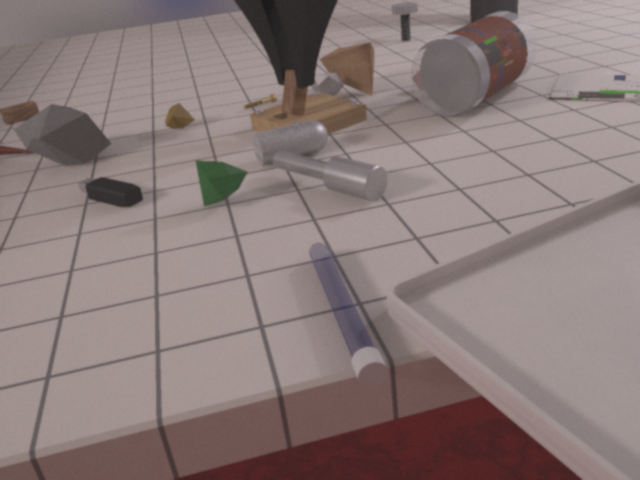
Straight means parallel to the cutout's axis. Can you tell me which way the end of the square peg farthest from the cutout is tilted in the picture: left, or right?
Right
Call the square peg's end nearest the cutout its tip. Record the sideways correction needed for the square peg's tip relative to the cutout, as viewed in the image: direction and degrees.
Right, 15°
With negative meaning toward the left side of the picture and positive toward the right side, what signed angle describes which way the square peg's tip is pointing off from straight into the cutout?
-15°
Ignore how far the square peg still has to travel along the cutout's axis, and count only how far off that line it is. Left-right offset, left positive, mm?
-6.3 mm
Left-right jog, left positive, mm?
6.3 mm
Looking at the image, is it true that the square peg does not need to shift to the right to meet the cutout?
Yes
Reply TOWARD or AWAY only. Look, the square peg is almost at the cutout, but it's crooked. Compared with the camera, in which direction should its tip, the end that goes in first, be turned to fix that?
AWAY
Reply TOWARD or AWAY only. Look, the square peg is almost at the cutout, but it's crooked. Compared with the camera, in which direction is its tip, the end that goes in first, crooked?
TOWARD
